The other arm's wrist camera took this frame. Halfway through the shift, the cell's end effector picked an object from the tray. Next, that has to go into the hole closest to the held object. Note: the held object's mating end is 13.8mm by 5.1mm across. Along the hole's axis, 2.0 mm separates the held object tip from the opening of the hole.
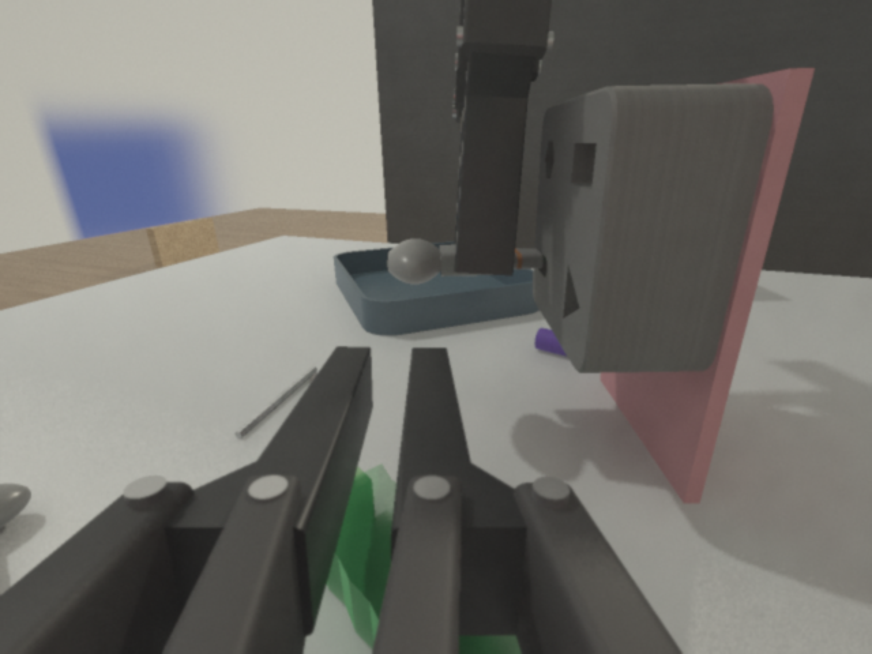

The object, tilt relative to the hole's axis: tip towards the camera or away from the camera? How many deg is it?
2° away
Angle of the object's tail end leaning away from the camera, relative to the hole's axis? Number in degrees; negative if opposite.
-2
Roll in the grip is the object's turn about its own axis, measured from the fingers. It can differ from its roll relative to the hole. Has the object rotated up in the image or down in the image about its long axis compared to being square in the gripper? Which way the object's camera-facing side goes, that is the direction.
Down
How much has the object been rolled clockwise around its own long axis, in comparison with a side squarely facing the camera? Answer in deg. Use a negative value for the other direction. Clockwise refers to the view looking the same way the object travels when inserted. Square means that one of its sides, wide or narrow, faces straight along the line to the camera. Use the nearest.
12
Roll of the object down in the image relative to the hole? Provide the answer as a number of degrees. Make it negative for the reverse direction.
-2
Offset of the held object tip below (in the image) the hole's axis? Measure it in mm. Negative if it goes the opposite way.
-2.0
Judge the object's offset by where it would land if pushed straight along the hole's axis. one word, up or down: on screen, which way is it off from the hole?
up
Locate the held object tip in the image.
[538, 258]
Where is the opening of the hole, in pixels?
[542, 263]
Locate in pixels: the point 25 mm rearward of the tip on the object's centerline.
[465, 259]
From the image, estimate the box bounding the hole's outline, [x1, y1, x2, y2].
[537, 251, 547, 277]
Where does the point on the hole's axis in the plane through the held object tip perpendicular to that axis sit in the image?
[536, 264]
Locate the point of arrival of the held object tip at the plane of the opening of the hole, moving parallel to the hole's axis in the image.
[544, 258]
